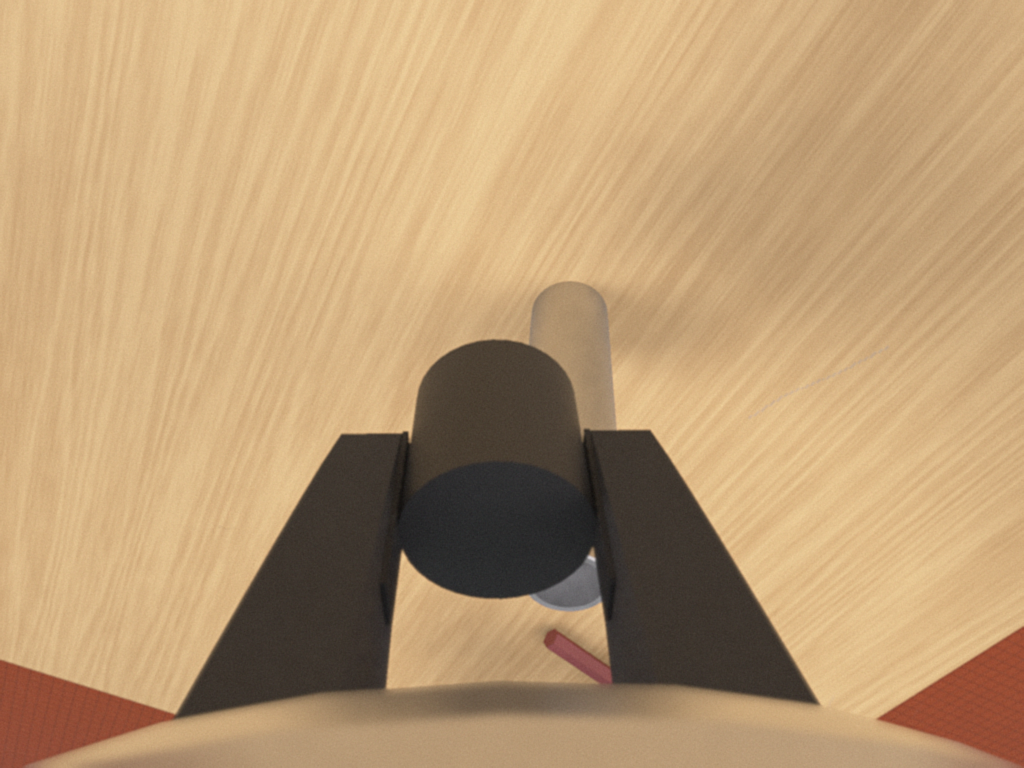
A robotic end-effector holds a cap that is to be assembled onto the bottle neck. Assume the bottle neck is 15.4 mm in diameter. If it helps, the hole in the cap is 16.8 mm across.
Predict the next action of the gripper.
Tilt the cap's rear end 5 degrees left, pivoting on its leading end. Shift the cap 12.0 mm right and 41.7 mm away from the camera. Then push it straight on.
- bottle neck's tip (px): (567, 583)
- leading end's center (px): (496, 405)
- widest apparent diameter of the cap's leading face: 158 px
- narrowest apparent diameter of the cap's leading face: 126 px
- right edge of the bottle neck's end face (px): (612, 587)
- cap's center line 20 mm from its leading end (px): (497, 516)
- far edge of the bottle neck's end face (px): (564, 612)
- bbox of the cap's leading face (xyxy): [416, 338, 574, 464]
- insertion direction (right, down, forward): [0.07, -0.58, 0.81]
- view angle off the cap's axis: 37 degrees
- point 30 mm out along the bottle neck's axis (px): (566, 760)
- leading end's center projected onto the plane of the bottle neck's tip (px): (499, 379)
